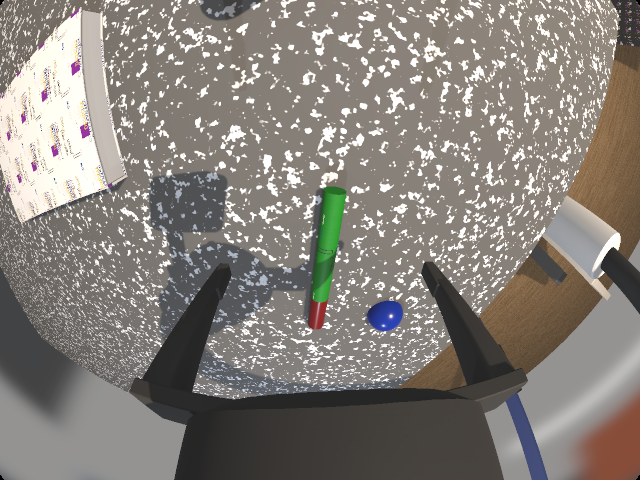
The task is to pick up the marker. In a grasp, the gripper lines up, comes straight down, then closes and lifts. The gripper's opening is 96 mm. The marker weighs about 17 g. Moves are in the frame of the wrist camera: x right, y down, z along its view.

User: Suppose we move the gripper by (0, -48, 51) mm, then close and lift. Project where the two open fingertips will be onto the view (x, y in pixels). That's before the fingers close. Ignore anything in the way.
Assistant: (256, 192) and (392, 191)

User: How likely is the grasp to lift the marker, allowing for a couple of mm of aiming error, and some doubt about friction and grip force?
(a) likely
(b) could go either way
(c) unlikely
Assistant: a

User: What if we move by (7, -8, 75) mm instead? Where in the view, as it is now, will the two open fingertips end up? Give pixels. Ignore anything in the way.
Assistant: (272, 248) and (392, 247)

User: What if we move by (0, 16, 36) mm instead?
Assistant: (251, 286) and (399, 285)
